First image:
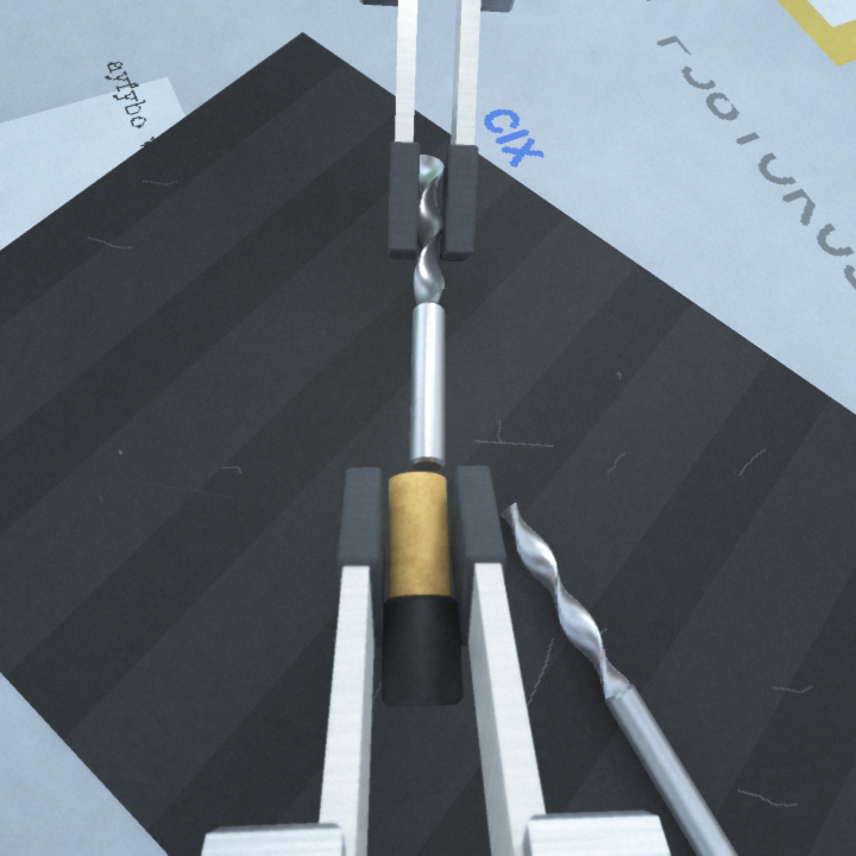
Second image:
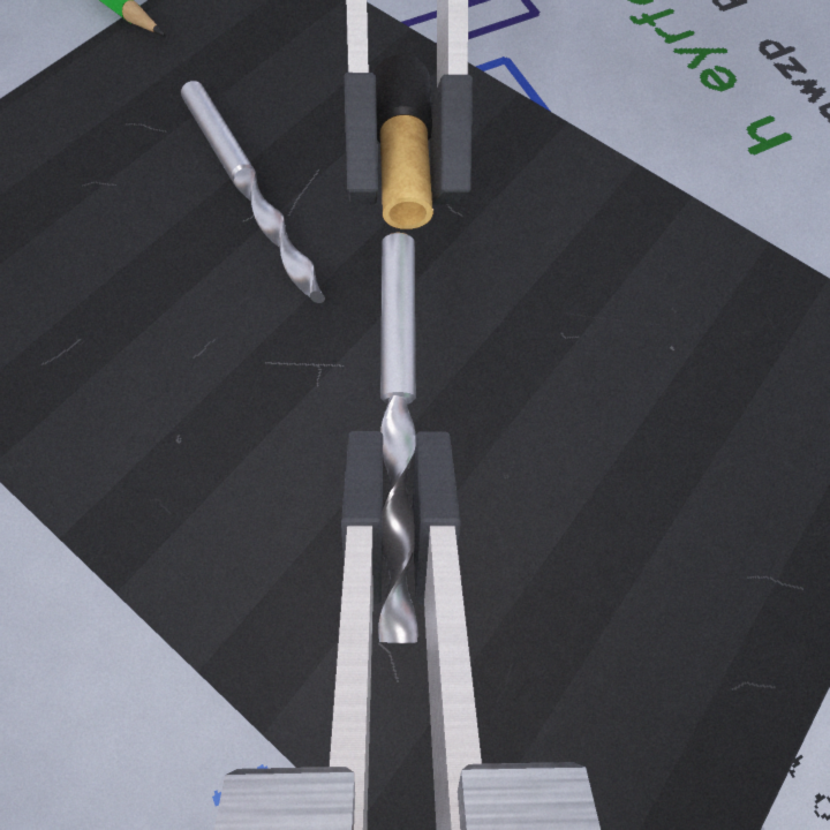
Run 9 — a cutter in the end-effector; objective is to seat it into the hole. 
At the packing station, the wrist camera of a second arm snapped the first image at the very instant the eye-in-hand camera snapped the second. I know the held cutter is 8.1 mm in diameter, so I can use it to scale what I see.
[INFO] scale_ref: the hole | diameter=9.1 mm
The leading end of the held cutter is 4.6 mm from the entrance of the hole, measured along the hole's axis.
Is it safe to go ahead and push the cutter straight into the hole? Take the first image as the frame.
Not yet. Swing the cutter's rear end 2° left, pivoting on its leading end. Move the cutter 2.2 mm left and 4.1 mm towards the camera. Then slide it straight in.
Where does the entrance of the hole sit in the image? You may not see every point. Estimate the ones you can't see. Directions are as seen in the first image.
(417, 481)
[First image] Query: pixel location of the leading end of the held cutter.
(427, 466)
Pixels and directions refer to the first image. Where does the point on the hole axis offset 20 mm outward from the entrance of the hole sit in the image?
(415, 396)
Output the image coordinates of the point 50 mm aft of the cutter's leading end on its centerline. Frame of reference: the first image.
(429, 283)
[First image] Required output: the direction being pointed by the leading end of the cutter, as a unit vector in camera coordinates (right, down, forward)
[-0.01, 0.91, -0.42]
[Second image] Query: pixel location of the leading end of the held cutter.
(398, 240)
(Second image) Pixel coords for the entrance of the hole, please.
(407, 213)
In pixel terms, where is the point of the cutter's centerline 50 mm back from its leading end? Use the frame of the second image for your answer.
(398, 435)
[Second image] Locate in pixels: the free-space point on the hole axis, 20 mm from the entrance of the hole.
(411, 286)
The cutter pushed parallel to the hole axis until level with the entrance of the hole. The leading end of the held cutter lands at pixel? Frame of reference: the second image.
(397, 224)
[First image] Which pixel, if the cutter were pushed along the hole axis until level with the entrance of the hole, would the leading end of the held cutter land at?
(427, 486)
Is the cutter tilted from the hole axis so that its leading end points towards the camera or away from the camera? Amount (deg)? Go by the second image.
Towards, 1°
